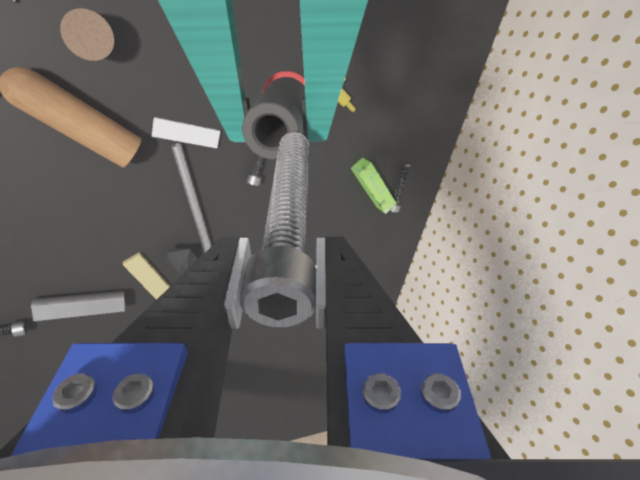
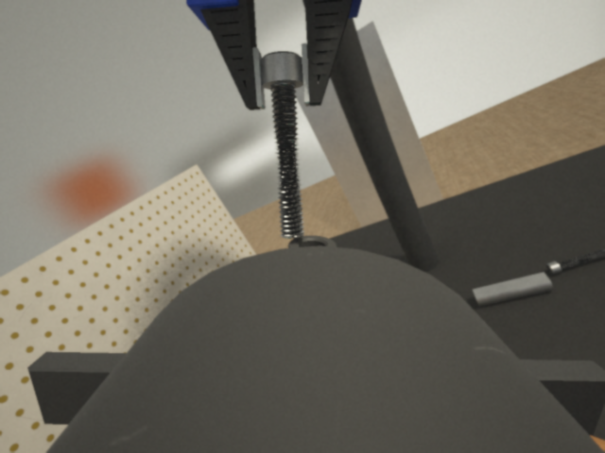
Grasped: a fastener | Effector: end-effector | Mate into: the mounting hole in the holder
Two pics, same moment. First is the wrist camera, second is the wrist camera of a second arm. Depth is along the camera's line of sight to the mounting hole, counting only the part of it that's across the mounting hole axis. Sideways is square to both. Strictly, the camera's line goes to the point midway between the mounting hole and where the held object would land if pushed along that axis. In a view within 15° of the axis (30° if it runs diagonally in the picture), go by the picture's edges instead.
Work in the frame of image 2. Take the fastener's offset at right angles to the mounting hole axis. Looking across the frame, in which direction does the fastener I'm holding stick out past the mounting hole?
To the left.

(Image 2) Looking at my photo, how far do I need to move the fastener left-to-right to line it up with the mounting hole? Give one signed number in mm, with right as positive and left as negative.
+7.9 mm

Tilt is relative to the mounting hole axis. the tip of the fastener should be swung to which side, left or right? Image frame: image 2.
left

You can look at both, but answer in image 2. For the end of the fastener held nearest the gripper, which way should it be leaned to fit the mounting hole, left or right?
right

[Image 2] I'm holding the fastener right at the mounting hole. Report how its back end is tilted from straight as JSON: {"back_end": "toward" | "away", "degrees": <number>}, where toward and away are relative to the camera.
{"back_end": "away", "degrees": 8}

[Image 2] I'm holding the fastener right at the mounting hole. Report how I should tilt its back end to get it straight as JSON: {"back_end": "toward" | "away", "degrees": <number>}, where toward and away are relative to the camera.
{"back_end": "toward", "degrees": 8}

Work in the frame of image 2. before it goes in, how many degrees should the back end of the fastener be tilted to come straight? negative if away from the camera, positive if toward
+8°

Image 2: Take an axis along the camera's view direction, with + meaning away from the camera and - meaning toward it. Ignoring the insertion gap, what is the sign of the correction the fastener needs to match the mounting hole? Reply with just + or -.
-
